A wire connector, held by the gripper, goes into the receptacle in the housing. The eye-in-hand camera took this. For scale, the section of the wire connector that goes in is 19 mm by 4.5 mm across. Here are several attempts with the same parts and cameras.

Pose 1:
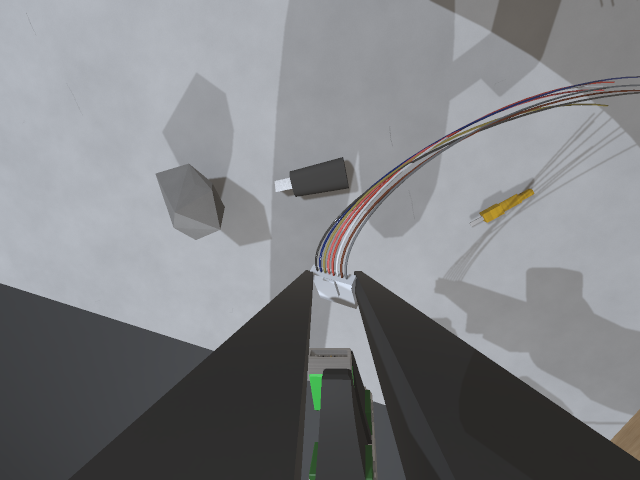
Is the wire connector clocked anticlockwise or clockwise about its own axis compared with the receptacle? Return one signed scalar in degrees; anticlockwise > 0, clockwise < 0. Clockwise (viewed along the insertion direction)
-23
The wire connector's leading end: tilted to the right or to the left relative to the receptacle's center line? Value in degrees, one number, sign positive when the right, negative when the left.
7
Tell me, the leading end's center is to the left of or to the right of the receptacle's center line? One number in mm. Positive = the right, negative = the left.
8.6
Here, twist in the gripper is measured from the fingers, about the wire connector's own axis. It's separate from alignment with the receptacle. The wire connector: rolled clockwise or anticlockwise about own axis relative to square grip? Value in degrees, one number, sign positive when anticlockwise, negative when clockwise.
-25
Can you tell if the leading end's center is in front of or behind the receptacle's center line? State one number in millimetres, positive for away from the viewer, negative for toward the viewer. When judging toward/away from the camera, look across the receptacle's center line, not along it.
3.0
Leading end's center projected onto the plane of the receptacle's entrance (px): x=344, y=347
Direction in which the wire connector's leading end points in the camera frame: [0.21, 0.66, 0.72]

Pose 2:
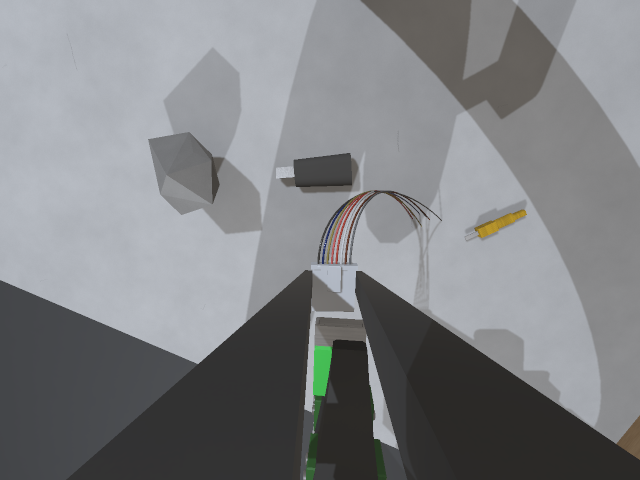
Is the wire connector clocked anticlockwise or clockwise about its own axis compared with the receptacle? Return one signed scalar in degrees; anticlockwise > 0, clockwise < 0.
4
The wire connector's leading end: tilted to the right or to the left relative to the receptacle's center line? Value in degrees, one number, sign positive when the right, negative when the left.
1
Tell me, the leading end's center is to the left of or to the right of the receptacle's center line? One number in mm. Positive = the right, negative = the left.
-3.9
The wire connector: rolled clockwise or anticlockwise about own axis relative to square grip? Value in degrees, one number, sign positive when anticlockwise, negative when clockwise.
0
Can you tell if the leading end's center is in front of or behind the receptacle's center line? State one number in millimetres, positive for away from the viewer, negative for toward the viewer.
5.2
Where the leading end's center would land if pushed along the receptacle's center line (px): x=332, y=316
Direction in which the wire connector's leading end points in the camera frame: [-0.02, 0.98, 0.20]

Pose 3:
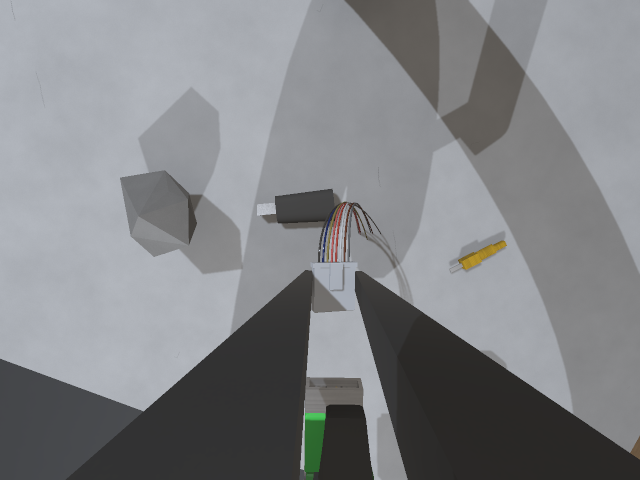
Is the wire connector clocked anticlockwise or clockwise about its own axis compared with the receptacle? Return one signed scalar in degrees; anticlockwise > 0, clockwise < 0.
16
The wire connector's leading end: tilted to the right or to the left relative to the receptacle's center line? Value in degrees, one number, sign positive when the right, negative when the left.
0
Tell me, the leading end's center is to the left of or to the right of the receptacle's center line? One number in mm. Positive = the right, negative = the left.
-1.0
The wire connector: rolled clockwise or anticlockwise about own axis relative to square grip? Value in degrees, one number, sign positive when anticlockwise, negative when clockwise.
16
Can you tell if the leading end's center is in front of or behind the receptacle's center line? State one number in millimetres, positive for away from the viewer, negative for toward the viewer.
18.4
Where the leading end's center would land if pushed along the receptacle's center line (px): x=332, y=358
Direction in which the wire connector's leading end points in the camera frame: [-0.01, 1.00, 0.03]

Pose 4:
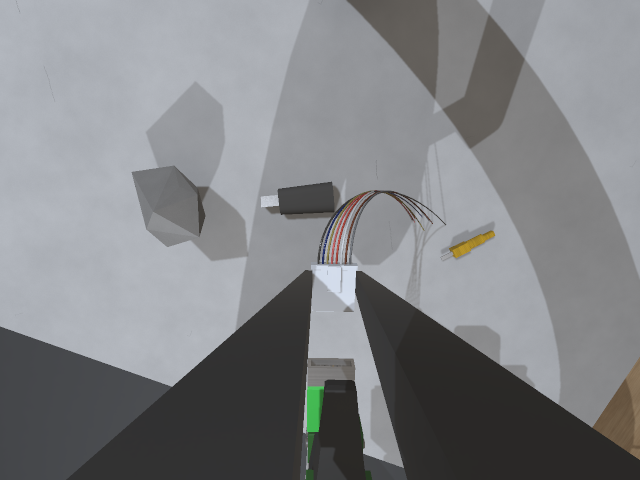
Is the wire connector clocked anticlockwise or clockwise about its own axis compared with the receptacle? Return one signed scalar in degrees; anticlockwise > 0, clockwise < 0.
0
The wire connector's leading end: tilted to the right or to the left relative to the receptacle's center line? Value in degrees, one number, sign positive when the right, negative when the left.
0
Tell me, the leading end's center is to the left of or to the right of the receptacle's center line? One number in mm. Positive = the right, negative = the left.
0.0
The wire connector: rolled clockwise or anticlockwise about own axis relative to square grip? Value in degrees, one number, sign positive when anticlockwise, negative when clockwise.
0
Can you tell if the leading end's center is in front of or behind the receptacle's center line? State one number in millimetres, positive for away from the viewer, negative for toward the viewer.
0.0
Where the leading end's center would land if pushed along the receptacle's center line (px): x=331, y=363
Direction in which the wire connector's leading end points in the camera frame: [-0.02, 0.98, 0.20]

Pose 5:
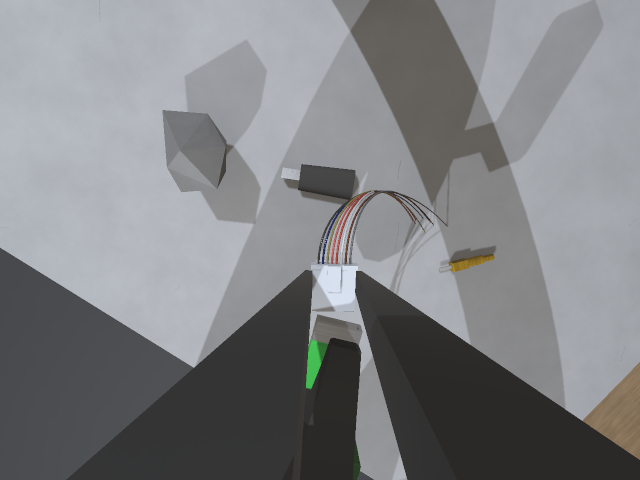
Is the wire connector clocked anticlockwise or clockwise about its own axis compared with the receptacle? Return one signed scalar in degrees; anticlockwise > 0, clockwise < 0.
0
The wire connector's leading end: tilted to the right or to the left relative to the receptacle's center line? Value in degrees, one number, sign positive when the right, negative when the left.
13
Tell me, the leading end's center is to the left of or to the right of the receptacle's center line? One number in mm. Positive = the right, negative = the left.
-4.7
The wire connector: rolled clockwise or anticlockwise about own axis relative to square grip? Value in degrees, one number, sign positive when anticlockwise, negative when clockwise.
0
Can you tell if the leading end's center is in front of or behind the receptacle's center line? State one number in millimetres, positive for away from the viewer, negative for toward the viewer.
-6.2
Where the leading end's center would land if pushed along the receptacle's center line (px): x=328, y=325
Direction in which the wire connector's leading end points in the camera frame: [-0.02, 0.98, 0.20]

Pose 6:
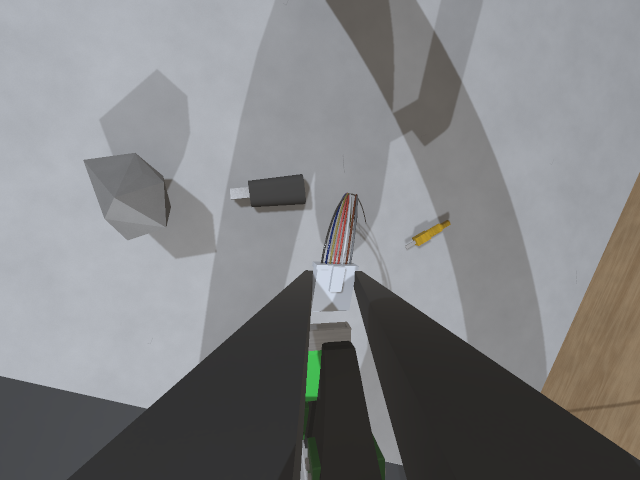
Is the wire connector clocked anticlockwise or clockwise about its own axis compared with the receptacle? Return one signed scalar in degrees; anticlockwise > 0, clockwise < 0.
13
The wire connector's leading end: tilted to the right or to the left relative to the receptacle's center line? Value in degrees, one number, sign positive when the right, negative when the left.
-8
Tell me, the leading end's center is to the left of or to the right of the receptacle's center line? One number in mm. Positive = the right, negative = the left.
0.7
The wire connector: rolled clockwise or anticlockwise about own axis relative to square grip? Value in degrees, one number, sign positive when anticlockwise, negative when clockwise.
22
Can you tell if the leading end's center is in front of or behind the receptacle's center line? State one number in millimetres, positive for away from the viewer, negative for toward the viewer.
-4.6
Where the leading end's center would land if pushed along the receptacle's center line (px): x=328, y=330
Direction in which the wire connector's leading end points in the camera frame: [-0.15, 0.97, 0.18]

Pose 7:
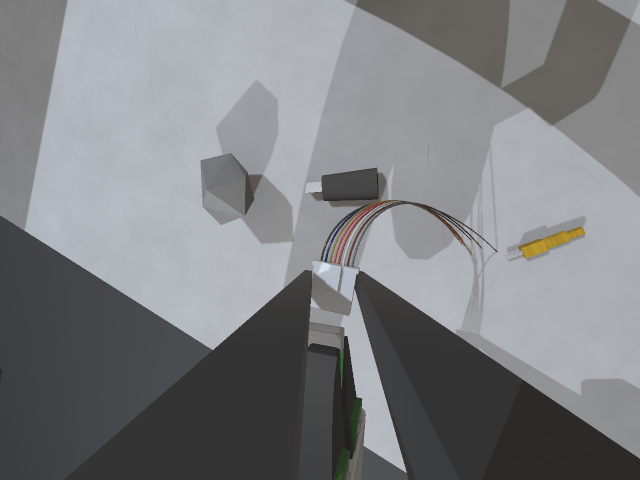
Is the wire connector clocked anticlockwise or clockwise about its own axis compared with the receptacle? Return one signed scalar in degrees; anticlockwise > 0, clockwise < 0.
3
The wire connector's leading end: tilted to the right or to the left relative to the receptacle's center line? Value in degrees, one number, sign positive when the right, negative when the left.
-6
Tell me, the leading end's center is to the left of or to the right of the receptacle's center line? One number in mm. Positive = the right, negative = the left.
4.3
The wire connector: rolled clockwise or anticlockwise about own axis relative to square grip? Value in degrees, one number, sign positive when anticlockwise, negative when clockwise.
-14
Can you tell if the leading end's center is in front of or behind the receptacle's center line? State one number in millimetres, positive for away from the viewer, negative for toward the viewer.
1.2
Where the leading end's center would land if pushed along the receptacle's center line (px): x=328, y=326
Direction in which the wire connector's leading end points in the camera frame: [-0.14, 0.97, 0.17]
